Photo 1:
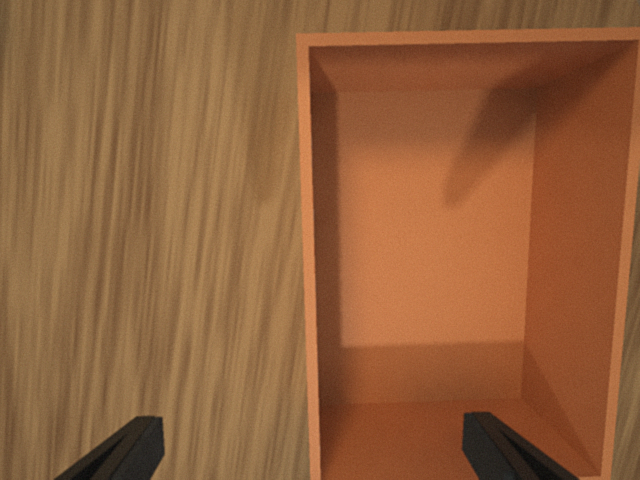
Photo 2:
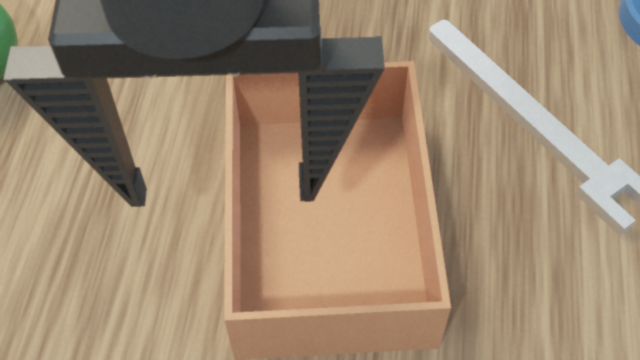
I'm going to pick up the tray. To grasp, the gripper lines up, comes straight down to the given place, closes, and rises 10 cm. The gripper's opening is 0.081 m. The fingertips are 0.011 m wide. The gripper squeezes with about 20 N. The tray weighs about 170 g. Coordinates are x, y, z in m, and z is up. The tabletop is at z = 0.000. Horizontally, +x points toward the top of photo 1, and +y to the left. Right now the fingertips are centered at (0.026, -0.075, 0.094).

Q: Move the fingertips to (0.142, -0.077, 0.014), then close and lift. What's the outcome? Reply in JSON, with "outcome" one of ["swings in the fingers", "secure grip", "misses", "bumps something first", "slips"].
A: {"outcome": "bumps something first"}

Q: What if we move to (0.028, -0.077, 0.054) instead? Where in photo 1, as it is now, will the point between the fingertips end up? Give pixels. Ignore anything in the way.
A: (318, 357)

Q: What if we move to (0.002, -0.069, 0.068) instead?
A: (296, 443)
